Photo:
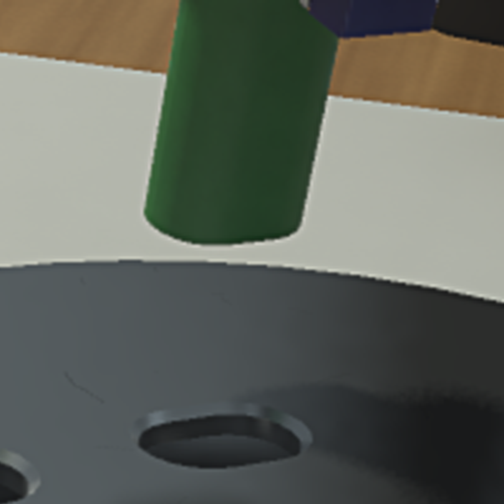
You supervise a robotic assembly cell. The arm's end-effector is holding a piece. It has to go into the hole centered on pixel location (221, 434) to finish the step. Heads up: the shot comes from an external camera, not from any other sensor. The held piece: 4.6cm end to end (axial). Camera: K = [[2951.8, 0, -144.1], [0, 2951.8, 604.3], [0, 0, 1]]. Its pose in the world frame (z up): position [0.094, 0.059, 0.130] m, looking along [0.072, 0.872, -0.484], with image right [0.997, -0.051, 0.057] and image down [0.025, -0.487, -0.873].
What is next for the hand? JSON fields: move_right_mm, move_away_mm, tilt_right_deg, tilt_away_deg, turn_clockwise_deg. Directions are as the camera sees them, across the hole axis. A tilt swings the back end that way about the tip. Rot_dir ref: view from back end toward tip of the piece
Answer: {"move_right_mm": 2.7, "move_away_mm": -13.7, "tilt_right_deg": -3, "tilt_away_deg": 5, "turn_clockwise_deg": -1}
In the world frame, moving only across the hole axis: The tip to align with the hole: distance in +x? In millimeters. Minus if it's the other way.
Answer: -0.2
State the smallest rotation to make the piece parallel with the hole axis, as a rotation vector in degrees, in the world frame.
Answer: [-6, -2, 0]
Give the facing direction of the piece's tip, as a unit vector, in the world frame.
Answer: [-0.04, 0.10, -0.99]
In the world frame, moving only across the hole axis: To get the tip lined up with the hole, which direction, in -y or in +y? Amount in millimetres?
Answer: -y, 14.0 mm
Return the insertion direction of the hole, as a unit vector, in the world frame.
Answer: [0.00, 0.00, -1.00]
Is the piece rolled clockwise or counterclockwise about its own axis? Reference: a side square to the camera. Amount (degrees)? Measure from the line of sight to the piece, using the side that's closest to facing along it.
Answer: Counterclockwise, 34 degrees
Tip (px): (222, 216)
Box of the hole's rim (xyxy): [139, 405, 302, 464]
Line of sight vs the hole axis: 65 degrees
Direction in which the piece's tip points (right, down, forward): [-0.10, 0.82, 0.56]
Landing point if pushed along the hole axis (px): (202, 377)
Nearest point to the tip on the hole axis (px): (242, 268)
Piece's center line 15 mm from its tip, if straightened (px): (240, 78)
